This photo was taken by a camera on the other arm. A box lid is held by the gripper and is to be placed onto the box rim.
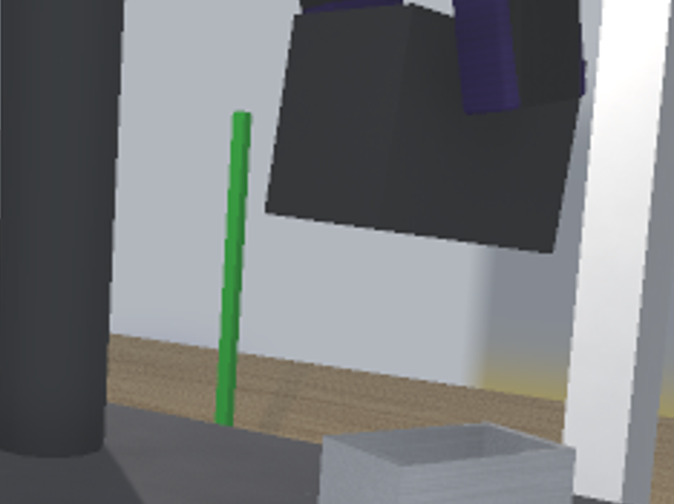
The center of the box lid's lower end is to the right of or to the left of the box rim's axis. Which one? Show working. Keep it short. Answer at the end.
Bottom at (410, 234), box rim at (449, 442)
Gap along the axis ≈ 30.7 mm
Pushed straight on, it lands at (395, 436)
Its miss has a component of 55.1 px left
Scale that way ≈ 6.88 px/mm
Offset = 55.1 / 6.88 = 8.0 mm
Final answer: left
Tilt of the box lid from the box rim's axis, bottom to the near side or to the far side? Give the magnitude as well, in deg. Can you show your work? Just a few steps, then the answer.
If it were straight, the box lid would be seen about 88° from end-on
It's seen about 90° from end-on
Its back end leans 90 - 88 = 2° to the far side, so its bottom points to the near side
Final answer: 2° to the near side
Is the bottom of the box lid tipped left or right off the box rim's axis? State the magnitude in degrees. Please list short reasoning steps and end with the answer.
Bottom at (410, 234)
20 mm back along its center line: (432, 99)
If it were straight, that would be at (420, 98)
The difference has a component of 11.8 px right
At about 7.03 px/mm, that's 11.8 / 7.03 = 1.7 mm
Its back end leans asin(1.7 / 20) = 5° that way, so its bottom points left
Final answer: 5° left
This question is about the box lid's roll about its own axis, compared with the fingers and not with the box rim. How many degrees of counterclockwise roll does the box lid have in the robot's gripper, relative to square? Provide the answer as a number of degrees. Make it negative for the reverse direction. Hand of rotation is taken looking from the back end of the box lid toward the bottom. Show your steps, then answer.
Across its bottom, its midline runs from (355, 226) to (471, 243)
Square in the fingers, that would run from (362, 227) to (464, 242)
So it's rolled about 8° counterclockwise
Final answer: 8
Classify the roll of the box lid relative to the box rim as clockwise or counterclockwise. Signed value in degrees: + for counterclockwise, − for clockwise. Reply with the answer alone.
7
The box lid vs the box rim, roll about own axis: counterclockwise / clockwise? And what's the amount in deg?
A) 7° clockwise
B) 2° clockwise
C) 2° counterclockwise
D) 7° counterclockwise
D
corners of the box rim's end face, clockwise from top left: (323, 435), (488, 421), (576, 448), (401, 466)
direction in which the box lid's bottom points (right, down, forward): [-0.14, 0.99, 0.09]
